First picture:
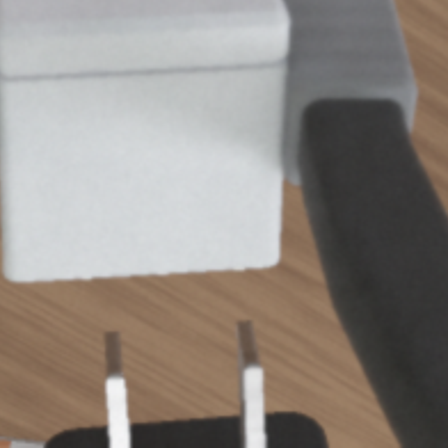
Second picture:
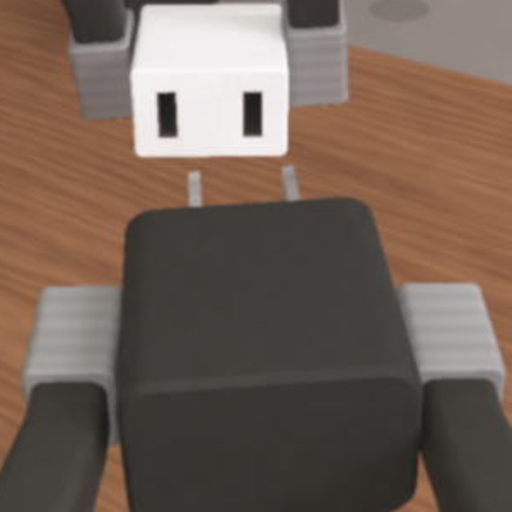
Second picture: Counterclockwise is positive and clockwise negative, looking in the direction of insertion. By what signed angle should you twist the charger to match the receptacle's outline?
-1.9°
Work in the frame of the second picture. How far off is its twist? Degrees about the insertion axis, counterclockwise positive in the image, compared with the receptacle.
+1.9
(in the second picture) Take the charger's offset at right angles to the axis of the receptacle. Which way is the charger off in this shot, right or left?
It's off to the right.
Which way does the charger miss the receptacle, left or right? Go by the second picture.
right
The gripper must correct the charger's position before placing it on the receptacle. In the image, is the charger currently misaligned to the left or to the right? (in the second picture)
To the right
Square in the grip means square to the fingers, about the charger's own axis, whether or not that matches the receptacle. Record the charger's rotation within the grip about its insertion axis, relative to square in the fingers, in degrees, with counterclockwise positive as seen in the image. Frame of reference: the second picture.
+1.9°
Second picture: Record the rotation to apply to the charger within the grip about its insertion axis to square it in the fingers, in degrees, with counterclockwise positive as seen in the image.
-1.9°
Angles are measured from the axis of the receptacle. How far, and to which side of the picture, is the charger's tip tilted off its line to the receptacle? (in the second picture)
3.0° to the left
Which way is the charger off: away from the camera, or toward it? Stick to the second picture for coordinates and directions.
away
